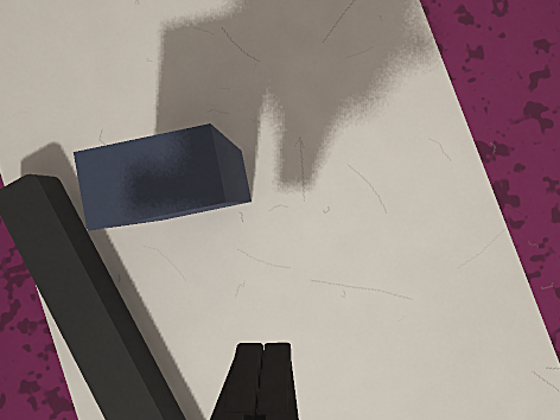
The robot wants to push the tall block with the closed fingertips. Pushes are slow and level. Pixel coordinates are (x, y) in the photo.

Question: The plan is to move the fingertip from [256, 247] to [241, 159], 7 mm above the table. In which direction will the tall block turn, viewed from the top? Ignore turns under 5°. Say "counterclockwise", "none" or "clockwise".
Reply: counterclockwise
